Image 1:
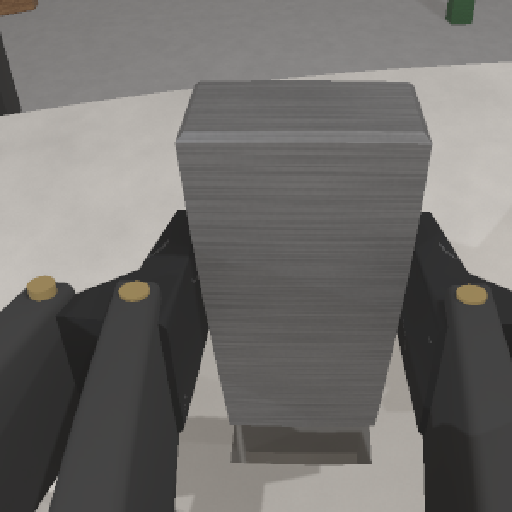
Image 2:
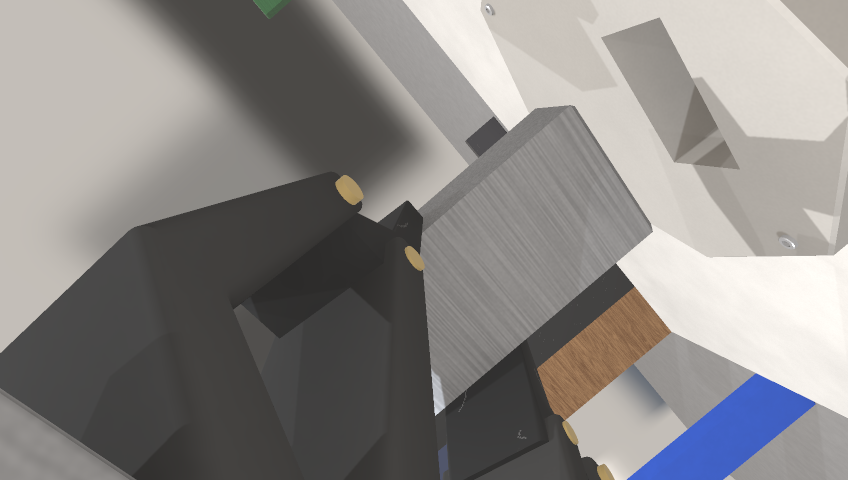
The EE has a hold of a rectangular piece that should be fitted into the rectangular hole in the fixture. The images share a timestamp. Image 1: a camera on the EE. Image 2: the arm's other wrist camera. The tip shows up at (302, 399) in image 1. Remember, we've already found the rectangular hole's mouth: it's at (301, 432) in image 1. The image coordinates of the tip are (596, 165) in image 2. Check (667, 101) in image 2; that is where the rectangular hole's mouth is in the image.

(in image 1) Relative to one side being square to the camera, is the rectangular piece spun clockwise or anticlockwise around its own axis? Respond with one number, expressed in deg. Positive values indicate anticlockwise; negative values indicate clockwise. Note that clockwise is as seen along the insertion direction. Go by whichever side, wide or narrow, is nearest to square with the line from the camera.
0
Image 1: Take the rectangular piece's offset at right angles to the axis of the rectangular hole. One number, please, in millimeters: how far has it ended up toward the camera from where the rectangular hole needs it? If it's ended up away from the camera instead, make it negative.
+1.8 mm
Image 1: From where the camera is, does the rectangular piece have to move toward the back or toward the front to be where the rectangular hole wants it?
back
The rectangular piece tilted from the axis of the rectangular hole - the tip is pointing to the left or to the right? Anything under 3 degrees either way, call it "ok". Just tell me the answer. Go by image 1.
ok
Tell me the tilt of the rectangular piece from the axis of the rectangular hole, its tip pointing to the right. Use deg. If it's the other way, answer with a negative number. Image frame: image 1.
0
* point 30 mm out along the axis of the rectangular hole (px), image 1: (302, 383)
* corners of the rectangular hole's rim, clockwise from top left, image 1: (236, 399), (368, 401), (371, 464), (230, 462)
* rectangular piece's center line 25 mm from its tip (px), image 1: (303, 348)
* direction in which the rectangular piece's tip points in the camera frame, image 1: [0.01, 0.78, 0.63]
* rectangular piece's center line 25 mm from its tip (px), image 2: (519, 231)
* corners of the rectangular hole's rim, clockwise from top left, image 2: (600, 37), (659, 17), (740, 169), (674, 162)
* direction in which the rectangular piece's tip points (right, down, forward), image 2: [0.76, -0.65, -0.03]
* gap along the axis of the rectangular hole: 0.0244 m
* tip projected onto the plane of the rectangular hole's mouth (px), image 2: (672, 100)
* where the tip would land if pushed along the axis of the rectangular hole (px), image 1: (301, 437)
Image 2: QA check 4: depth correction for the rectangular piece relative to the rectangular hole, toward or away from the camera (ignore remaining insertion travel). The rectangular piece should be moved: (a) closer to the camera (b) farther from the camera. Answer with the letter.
b
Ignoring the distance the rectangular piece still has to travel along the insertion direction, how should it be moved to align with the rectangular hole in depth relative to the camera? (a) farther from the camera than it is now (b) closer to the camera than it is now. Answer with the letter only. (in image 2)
a
